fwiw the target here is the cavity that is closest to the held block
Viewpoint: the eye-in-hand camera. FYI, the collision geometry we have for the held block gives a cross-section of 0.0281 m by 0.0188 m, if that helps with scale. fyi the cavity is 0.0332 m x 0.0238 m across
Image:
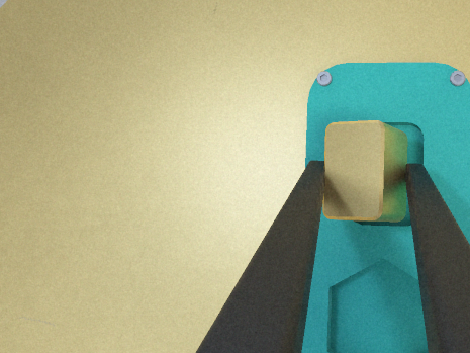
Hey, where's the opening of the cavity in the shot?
(385, 173)
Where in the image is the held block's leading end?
(379, 176)
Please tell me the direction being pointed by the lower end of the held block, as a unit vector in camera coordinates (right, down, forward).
[0.41, 0.08, 0.91]
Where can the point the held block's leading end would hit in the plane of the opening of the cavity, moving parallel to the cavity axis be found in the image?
(380, 177)
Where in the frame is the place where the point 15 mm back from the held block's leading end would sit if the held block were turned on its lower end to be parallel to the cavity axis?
(374, 171)
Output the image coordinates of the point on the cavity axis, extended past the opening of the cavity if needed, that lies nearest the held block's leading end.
(384, 172)
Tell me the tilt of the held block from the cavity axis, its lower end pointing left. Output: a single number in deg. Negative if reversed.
-17.3
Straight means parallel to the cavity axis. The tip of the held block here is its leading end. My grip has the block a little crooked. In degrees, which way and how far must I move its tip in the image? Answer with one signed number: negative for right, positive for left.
17.3°
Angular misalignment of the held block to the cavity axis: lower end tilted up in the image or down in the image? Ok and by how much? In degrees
0.4° down
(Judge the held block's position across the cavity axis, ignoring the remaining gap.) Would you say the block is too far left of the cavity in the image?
Yes
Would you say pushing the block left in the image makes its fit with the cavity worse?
Yes
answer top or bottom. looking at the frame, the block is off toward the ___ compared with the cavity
bottom
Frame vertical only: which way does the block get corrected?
Toward the top
